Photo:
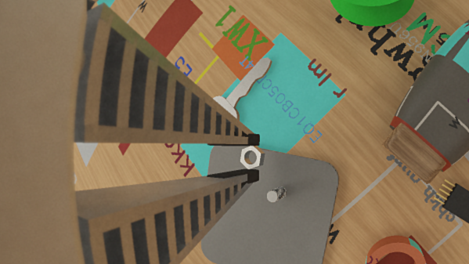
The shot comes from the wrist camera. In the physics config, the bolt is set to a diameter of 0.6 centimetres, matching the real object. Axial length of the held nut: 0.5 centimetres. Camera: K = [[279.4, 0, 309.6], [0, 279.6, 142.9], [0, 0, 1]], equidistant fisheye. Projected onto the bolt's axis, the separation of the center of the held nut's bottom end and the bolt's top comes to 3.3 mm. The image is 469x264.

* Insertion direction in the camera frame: [0.23, 0.01, 0.97]
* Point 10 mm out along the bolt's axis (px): (263, 200)
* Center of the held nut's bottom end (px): (255, 157)
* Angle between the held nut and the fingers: 0°

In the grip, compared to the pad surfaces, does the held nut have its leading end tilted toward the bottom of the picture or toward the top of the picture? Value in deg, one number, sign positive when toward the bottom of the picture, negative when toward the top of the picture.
0
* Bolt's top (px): (272, 196)

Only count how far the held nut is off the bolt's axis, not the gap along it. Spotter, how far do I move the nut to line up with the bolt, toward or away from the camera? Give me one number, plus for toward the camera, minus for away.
+1.6 mm

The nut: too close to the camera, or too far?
Too far
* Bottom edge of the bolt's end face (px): (273, 202)
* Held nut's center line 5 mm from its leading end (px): (250, 157)
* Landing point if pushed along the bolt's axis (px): (258, 156)
